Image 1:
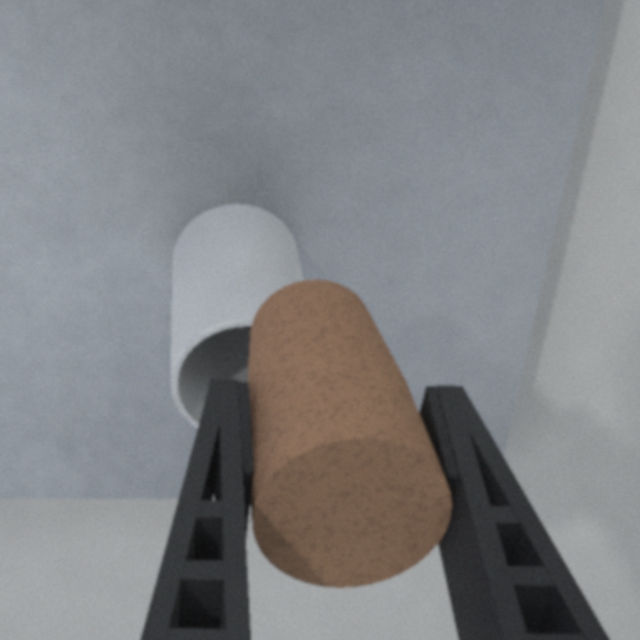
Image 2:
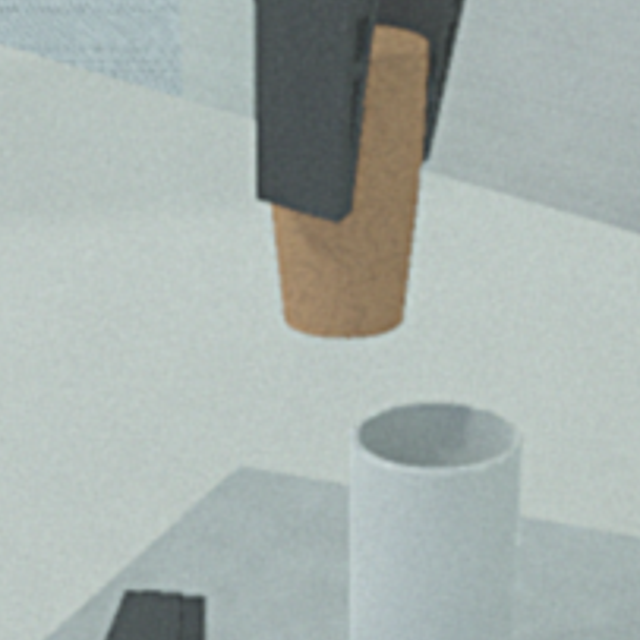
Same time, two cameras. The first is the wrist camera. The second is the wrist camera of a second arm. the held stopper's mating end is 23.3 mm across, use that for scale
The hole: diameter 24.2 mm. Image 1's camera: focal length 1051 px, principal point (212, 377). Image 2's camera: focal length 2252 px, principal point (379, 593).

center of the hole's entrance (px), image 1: (245, 384)
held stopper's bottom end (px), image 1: (310, 332)
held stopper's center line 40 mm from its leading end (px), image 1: (348, 501)
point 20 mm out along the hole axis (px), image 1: (251, 454)
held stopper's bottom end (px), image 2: (343, 318)
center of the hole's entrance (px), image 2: (436, 435)
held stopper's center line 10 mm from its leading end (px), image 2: (344, 256)
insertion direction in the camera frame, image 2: [0.00, 0.88, 0.47]
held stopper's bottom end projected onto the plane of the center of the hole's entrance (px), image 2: (344, 394)
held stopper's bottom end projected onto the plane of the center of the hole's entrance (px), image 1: (303, 290)

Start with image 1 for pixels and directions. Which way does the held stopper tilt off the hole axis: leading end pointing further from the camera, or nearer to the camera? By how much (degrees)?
0°

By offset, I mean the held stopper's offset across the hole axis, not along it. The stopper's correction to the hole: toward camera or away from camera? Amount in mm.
Away from camera, 17 mm.

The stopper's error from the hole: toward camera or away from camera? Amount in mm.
Toward camera, 17 mm.

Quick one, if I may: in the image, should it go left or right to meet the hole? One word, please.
left

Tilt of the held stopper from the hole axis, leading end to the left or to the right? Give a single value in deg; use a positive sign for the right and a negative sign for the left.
-1
